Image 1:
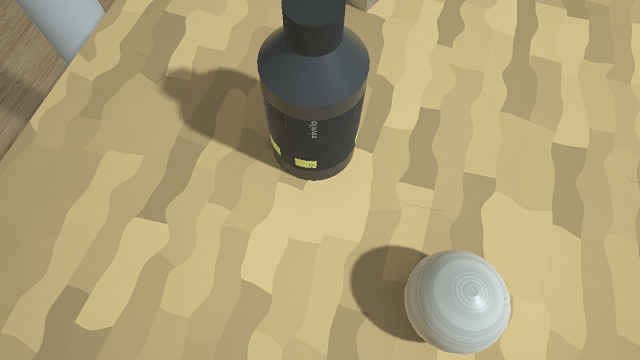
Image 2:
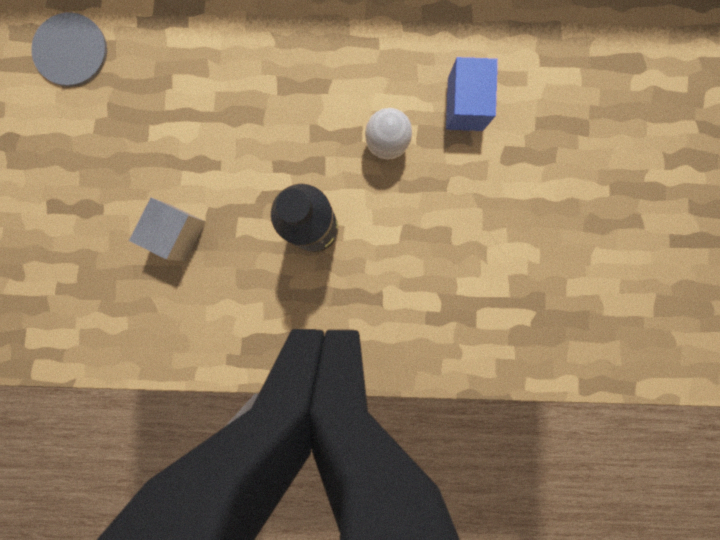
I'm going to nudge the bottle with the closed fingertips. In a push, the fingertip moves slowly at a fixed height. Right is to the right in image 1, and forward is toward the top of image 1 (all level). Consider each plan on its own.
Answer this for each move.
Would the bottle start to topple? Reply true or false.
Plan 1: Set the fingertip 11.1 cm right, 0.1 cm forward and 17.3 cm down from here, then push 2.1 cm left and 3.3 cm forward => true
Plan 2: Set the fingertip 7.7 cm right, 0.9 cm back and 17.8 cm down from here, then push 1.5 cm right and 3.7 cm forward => true
